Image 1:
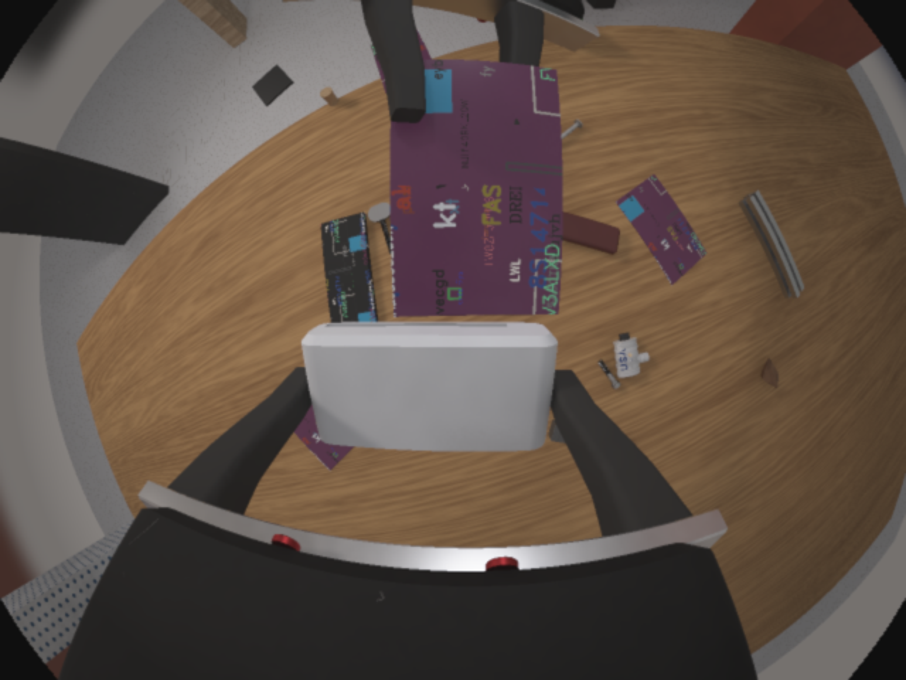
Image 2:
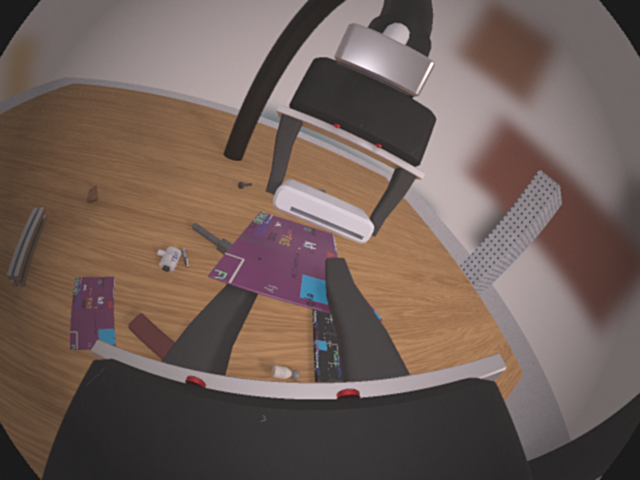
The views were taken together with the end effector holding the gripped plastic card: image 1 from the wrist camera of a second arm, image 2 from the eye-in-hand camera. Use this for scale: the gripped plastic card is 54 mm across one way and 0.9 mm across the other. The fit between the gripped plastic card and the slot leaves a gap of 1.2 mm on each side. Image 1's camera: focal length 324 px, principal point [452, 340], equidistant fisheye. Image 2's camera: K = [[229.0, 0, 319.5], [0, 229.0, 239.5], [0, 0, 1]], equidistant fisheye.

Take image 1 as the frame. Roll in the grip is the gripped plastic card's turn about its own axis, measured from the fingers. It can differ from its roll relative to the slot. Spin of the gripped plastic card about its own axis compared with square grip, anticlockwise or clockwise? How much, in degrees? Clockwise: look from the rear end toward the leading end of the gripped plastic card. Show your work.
Across its leading end, its midline runs from [398, 316] to [554, 314]
Square in the fingers, that would run from [399, 323] to [542, 309]
So it's rolled about 19° clockwise
=> clockwise, 19 degrees
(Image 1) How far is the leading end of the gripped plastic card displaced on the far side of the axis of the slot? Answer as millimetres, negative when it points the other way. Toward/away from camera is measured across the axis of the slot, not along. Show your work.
Image 1: leading end at [478, 315], slot at [413, 324]
Image 2: leading end at [297, 223], slot at [327, 223]
Let g be the gap along the axis, d the offset away from image 1's camera, and s the offset to the right in image 1
s ≈ 20.3 mm
In image 1 it looks 2.2 mm out along the axis: 0.97 g + 0.25 d - 0.03 s = 2.2
In image 2 it looks -3.0 mm out along the axis: 0.32 g + 0.84 d - 0.44 s = -3.0
Solving: g = 1.2 mm, d = 6.6 mm
=> 6.6
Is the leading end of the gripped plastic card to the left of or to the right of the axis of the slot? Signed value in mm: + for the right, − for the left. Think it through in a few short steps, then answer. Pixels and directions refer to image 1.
Leading end at [478, 315], slot at [413, 324]
Gap along the axis ≈ 1.1 mm
Pushed straight in, it lands at [478, 318]
Its miss has a component of 65.7 px to the right
Scale that way ≈ 3.23 px/mm
Offset = 65.7 / 3.23 = 20.3 mm
=> 20.3
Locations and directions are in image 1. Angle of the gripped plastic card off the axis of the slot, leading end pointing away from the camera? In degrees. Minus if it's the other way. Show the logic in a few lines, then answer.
Leading end at [478, 315]
50 mm back along its center line: [478, 157]
If it were straight, that would be at [478, 157]
The difference has a component of 0.0 px nearer to the camera
At about 0.84 px/mm, that's 0.0 / 0.84 = 0.0 mm
Its rear end leans asin(0.0 / 50) = 0° that way
=> 0
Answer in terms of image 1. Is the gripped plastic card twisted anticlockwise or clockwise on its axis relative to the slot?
anticlockwise
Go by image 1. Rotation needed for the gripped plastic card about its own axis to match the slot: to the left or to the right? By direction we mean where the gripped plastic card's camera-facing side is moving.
left
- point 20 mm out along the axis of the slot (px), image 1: [410, 257]
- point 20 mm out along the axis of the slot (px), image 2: [329, 233]
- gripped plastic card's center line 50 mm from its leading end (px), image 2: [288, 254]
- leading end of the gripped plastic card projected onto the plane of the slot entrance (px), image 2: [297, 222]
